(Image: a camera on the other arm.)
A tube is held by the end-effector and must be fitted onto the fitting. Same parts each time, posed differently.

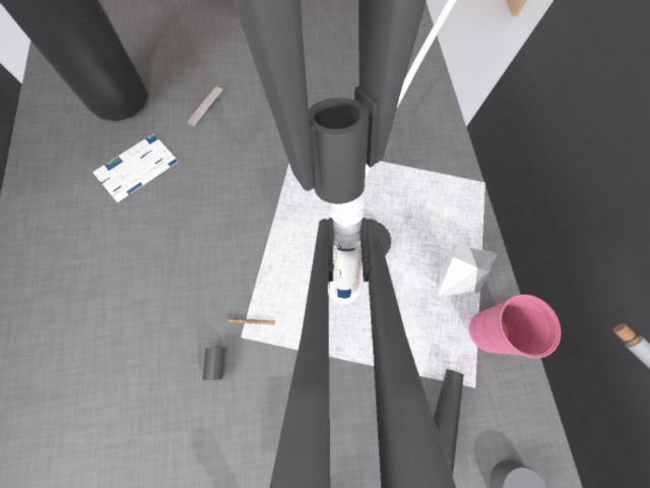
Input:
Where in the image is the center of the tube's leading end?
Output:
(339, 185)

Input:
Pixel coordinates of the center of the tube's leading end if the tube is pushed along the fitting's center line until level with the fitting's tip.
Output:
(339, 197)

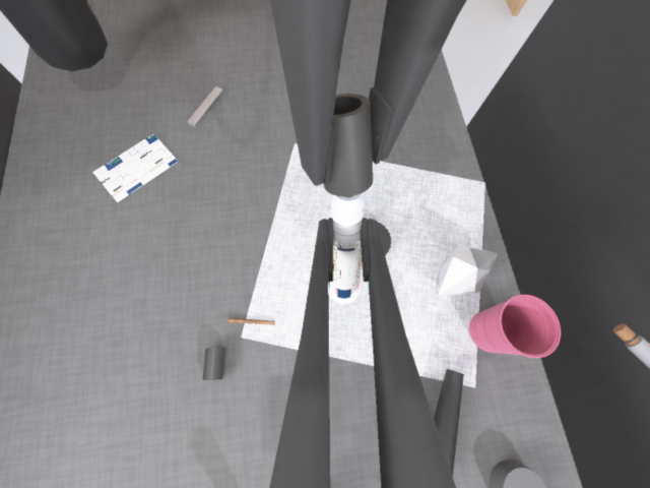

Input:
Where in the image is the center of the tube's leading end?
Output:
(348, 182)

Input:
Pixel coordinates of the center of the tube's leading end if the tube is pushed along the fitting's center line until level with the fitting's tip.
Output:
(347, 191)

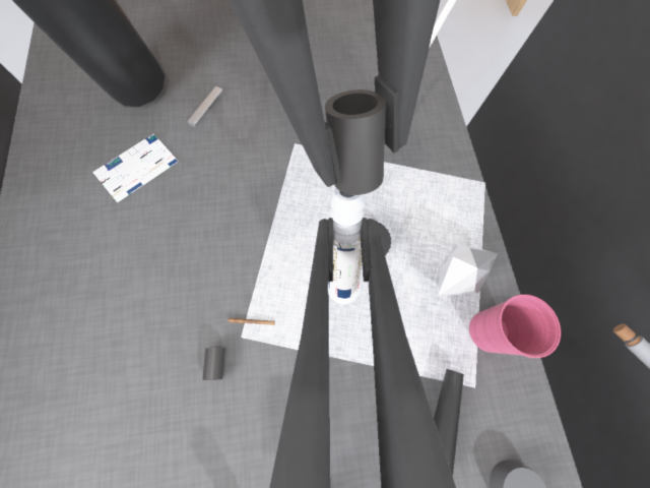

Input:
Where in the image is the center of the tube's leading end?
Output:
(358, 179)

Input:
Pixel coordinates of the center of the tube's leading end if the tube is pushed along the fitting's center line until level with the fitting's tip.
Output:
(357, 190)

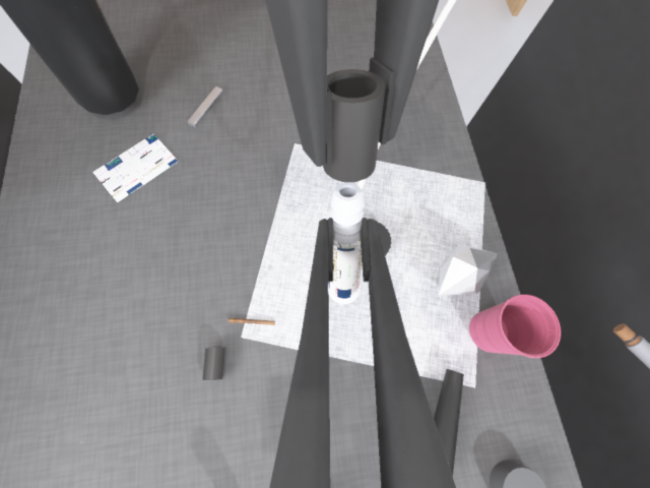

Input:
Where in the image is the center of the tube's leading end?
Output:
(349, 164)

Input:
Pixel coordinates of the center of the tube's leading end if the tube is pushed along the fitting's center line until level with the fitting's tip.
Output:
(348, 191)

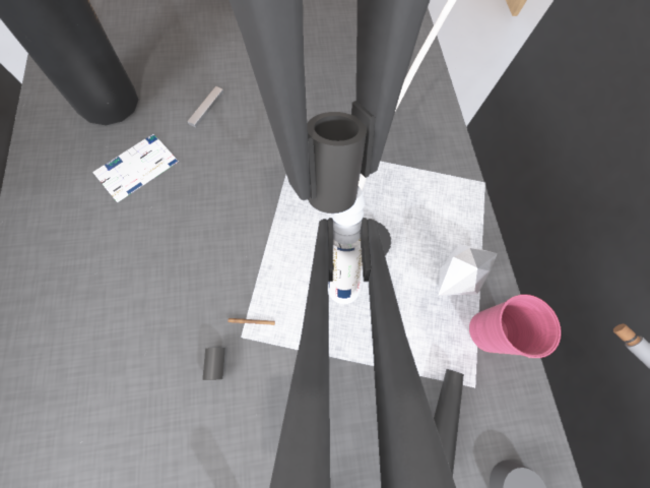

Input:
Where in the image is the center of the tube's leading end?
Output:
(331, 196)

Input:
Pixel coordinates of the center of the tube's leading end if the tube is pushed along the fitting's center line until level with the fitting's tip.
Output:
(331, 198)

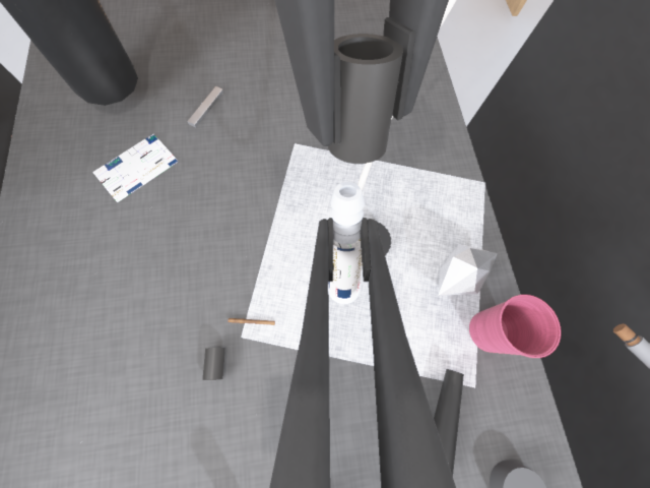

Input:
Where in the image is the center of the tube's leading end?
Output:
(356, 146)

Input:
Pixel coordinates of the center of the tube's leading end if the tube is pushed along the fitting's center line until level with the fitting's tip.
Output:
(353, 199)

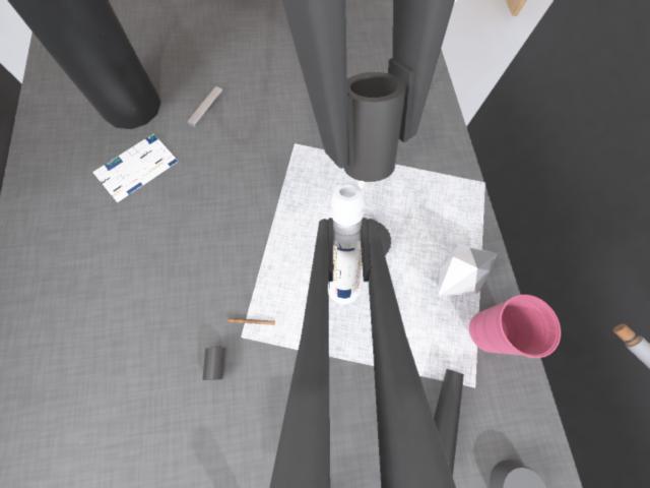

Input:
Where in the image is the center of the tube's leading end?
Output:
(368, 165)

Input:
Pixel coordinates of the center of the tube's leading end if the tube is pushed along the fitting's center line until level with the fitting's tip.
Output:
(366, 187)

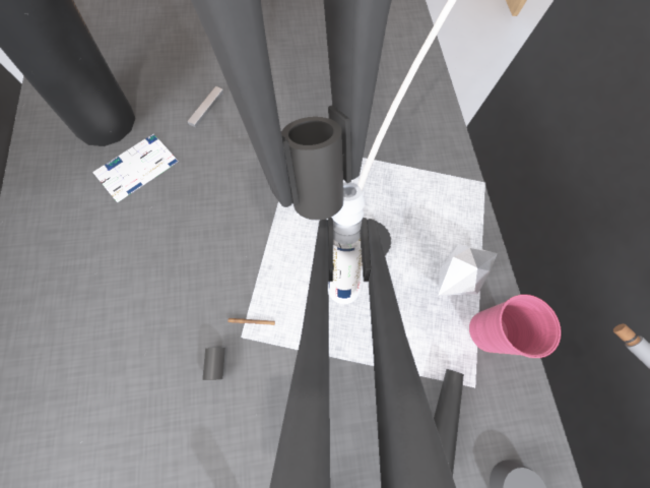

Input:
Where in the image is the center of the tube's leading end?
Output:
(318, 202)

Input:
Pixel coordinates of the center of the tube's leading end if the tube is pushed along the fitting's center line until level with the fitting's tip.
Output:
(318, 205)
